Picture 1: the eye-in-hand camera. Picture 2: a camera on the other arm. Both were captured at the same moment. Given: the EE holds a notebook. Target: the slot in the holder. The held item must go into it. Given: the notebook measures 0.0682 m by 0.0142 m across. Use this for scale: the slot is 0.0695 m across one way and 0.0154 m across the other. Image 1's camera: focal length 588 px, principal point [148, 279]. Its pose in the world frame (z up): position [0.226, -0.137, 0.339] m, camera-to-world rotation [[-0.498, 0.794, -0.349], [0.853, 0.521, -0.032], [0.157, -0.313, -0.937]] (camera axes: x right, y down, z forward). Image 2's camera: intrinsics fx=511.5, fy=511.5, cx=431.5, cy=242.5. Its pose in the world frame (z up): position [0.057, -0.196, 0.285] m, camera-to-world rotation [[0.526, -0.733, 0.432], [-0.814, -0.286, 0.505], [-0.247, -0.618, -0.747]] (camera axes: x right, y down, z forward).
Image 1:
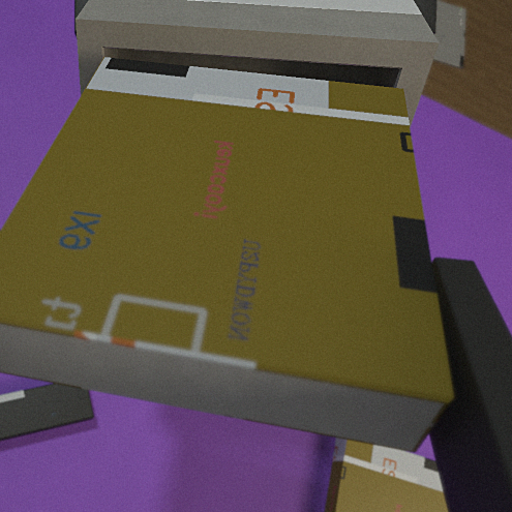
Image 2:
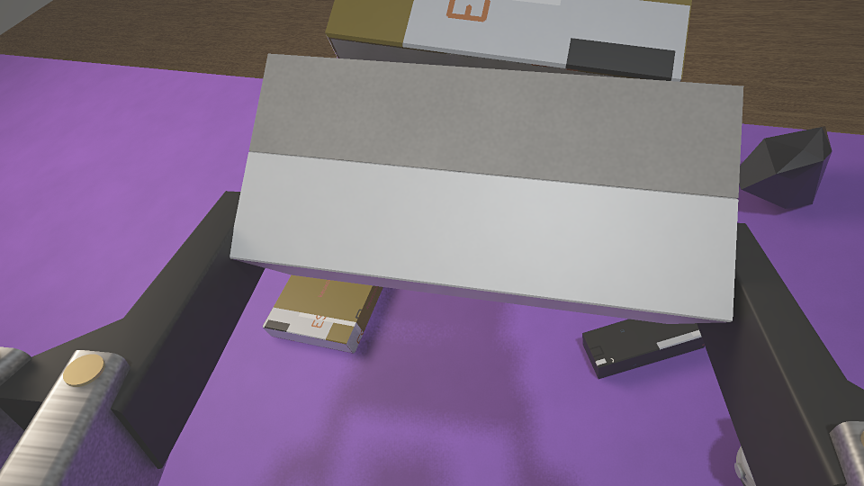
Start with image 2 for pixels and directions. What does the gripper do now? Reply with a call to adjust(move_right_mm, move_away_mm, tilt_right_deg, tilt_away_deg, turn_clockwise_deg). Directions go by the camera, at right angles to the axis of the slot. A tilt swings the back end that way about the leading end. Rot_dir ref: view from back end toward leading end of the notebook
adjust(0.2, 0.2, -4, -4, 0)
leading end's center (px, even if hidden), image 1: [244, 99]
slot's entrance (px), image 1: [244, 90]
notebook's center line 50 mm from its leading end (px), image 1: [215, 237]
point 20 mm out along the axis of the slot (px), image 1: [242, 128]
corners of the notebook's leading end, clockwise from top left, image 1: [105, 58], [401, 89], [384, 140], [108, 107]
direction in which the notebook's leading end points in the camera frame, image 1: [0.22, -0.70, 0.68]
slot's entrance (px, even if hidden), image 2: [491, 104]
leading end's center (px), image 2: [493, 77]
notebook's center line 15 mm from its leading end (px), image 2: [506, 13]
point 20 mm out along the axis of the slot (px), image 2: [502, 13]
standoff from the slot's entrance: 6 mm
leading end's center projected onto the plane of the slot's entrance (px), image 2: [489, 103]
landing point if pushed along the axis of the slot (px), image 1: [245, 89]
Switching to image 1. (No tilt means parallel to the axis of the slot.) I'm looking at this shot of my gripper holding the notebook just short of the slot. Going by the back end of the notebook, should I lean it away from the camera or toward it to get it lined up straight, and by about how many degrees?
Toward the camera, 4°
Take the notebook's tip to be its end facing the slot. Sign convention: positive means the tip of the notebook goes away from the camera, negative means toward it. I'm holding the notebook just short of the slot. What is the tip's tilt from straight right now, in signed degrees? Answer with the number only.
-4
